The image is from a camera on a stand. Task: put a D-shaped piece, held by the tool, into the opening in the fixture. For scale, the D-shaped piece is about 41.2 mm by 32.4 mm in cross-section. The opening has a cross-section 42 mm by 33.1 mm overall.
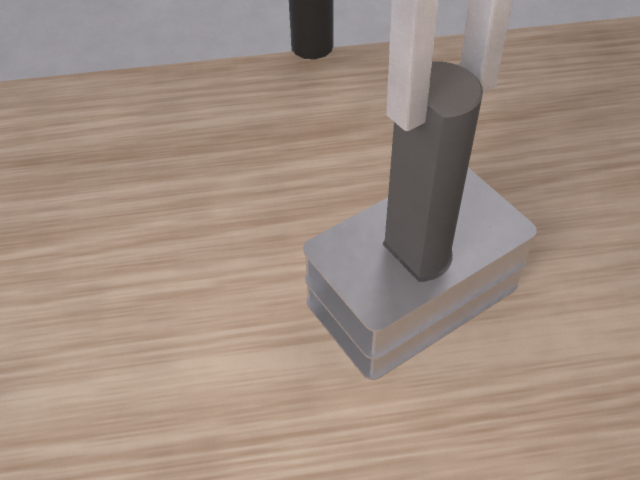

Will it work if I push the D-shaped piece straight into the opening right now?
Yes. It's lined up and straight, so push it straight in.
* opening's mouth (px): [416, 253]
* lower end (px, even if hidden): [416, 251]
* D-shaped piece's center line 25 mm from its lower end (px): [420, 225]
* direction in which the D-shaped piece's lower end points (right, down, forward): [0.02, 0.63, 0.78]
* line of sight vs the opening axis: 38°
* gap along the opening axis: 1.6 mm
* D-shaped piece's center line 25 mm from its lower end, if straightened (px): [420, 225]
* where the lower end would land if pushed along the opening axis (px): [416, 253]
